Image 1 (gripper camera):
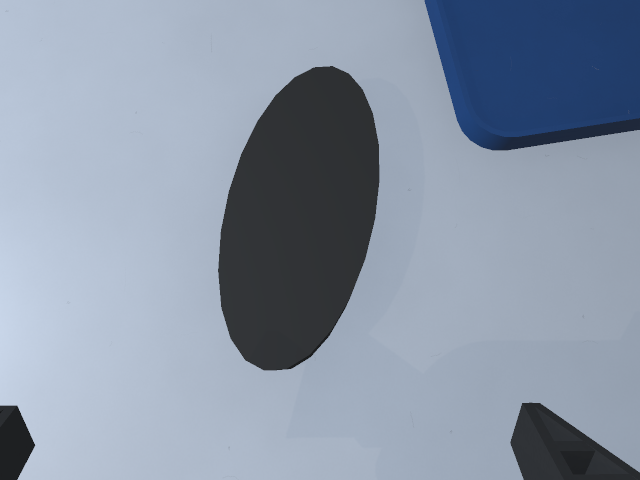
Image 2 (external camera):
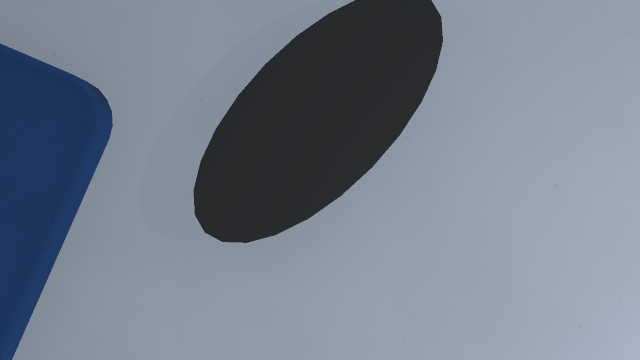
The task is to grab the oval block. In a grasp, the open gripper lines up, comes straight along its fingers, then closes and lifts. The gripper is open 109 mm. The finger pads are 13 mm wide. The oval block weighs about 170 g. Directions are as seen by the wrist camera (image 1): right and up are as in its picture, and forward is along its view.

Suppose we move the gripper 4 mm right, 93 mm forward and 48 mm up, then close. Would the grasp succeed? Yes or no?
Yes

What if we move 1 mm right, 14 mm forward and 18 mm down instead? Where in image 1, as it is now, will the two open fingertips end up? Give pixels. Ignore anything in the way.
(63, 474) and (495, 472)

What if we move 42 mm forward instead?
(109, 373) and (460, 371)

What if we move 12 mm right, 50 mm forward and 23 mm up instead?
(159, 296) and (490, 294)

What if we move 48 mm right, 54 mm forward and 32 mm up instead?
(268, 268) and (592, 267)

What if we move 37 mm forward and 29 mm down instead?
(103, 472) and (465, 470)

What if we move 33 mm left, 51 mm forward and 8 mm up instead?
(22, 341) and (352, 339)

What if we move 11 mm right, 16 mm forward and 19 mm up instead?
(108, 327) and (534, 325)
